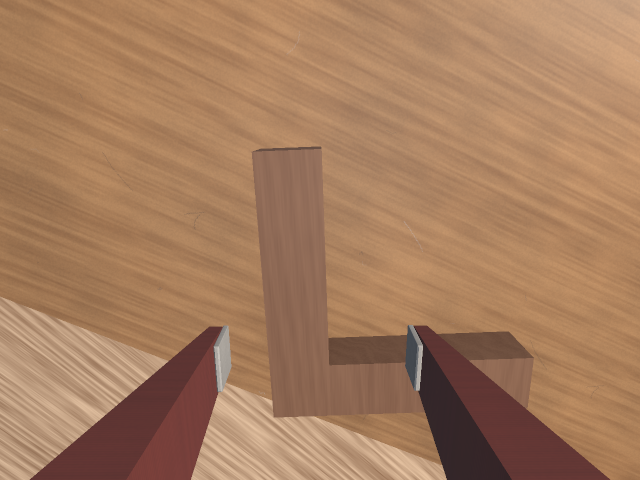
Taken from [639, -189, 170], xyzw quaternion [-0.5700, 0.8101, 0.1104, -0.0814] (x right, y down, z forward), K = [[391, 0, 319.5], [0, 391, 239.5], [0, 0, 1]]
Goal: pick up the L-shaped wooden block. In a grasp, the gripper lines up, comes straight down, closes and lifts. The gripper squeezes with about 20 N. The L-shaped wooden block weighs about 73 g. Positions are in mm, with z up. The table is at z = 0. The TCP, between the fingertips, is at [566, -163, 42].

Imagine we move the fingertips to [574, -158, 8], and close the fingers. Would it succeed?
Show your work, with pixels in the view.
Open fingertips: [229, 294] and [374, 293]
Their height above the table: 8 mm
Way in: clear.
The fingers overlap it by 15 mm from their tips.
Width at the pads: 25 mm
Once gripped, the pads press on it head-on.
Weight: about 73 g
Center of mass: [353, 324], 28 mm horizontally from the middle of where it's gripped
The pads can hold that.
Answer: Yes
